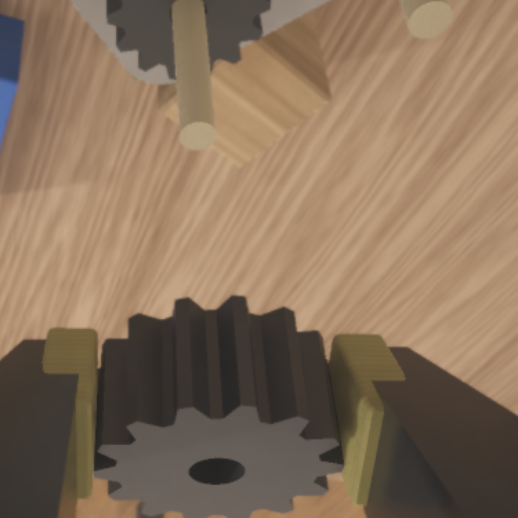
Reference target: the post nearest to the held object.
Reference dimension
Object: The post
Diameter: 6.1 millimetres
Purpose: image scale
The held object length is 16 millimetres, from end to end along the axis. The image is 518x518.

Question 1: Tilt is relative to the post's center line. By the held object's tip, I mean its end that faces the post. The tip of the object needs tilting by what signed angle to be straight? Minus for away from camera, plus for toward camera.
+3°

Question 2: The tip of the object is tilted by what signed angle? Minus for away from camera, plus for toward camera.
-3°

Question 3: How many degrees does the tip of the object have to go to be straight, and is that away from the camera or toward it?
3°, toward the camera

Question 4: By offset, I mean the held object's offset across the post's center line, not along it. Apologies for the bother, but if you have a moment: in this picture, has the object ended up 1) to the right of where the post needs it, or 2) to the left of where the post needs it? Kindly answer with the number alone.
2
